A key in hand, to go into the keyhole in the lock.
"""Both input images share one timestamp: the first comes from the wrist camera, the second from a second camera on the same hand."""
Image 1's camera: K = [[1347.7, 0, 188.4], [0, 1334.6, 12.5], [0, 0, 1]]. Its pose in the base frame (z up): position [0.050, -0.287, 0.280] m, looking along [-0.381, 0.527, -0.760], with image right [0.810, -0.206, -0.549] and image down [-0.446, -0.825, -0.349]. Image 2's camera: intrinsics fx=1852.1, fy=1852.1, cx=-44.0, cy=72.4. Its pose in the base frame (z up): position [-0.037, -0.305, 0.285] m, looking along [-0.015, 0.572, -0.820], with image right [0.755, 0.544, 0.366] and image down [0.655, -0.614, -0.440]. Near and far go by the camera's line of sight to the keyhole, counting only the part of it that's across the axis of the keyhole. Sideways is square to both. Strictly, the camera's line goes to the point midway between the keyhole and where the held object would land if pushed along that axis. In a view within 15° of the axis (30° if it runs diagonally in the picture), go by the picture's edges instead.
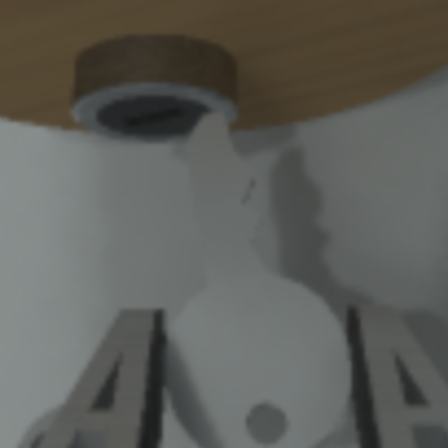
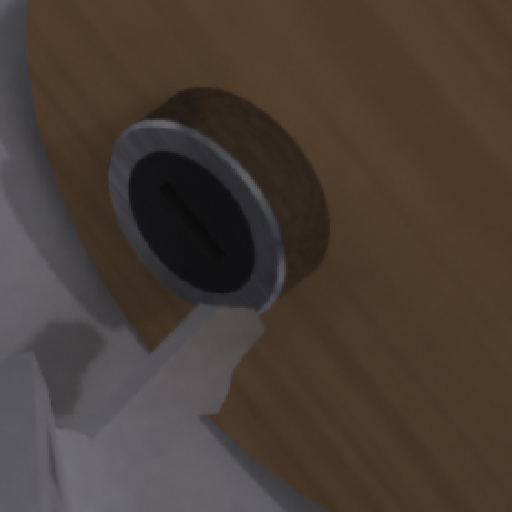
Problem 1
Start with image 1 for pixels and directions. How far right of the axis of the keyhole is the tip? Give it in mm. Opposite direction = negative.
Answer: 7
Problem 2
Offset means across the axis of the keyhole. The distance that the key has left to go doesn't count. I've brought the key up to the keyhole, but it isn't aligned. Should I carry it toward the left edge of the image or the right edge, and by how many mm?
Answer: The left edge, 7 mm
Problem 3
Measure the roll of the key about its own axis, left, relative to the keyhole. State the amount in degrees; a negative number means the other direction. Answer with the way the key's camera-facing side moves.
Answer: -30
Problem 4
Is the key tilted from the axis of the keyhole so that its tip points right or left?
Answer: left
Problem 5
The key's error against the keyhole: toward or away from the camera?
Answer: Toward
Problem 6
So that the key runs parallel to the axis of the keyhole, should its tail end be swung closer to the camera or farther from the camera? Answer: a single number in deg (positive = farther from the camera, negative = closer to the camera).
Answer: -1
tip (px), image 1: (214, 116)
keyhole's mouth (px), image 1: (155, 116)
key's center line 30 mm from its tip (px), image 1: (261, 394)
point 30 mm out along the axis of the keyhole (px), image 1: (154, 384)
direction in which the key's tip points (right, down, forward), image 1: [-0.15, -0.90, 0.40]
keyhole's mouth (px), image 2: (190, 223)
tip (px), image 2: (249, 317)
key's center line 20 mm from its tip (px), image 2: (92, 485)
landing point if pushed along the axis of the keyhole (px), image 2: (267, 303)
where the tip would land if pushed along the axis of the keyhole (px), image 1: (213, 96)
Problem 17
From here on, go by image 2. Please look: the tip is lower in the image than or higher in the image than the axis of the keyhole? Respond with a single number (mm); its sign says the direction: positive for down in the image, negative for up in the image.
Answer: 9
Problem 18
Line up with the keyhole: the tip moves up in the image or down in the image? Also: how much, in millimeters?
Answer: up, 9 mm
